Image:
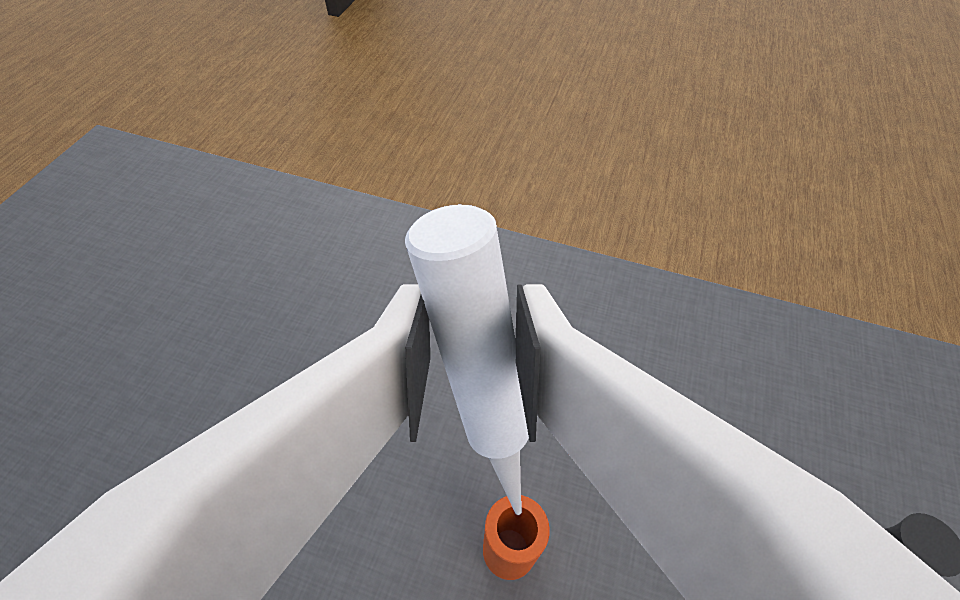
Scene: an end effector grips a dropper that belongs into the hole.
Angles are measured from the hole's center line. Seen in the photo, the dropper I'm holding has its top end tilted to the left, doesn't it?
Yes
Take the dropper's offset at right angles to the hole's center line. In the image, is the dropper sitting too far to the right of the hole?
No
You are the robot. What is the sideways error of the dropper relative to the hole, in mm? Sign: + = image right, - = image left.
-2 mm
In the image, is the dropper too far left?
Yes
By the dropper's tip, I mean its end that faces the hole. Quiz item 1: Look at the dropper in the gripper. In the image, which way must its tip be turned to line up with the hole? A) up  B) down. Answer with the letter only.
A
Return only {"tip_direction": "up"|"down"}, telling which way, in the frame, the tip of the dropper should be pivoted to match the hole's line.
{"tip_direction": "up"}
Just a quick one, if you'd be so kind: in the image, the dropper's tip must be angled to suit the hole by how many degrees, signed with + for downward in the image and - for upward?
-13°
